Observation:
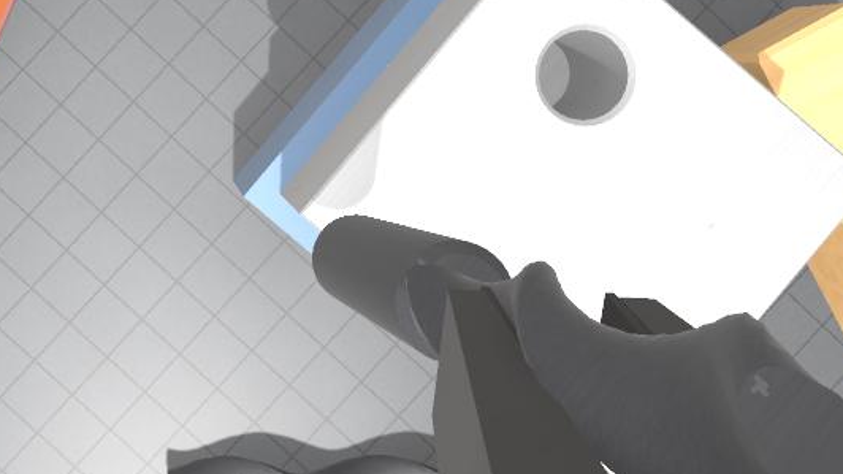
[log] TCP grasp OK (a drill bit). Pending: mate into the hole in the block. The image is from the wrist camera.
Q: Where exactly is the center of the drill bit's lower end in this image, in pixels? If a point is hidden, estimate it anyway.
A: (353, 257)

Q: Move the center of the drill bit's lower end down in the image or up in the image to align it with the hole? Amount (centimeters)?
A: up, 3.3 cm

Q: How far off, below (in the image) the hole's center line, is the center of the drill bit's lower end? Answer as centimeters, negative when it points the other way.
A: 3.3

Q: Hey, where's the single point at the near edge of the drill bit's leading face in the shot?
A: (320, 247)

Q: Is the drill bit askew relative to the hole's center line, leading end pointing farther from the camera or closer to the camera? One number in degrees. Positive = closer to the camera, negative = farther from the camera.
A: 1.3

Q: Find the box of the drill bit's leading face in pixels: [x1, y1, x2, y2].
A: [319, 222, 388, 293]

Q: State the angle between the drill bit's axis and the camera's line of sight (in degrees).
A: 13.4 degrees

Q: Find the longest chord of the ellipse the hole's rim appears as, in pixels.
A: 91 px

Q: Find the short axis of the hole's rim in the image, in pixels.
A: 89 px

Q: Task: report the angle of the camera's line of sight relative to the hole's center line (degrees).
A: 20.6 degrees

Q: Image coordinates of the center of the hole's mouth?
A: (585, 75)

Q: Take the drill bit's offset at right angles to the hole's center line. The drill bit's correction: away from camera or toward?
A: Away from the camera.

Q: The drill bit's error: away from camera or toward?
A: Toward the camera.

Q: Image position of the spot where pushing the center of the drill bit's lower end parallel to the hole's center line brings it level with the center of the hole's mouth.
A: (333, 237)

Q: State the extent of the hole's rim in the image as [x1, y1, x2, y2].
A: [540, 30, 630, 120]

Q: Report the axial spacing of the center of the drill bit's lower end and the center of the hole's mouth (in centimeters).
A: 1.7 cm

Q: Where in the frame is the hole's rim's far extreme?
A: (628, 88)
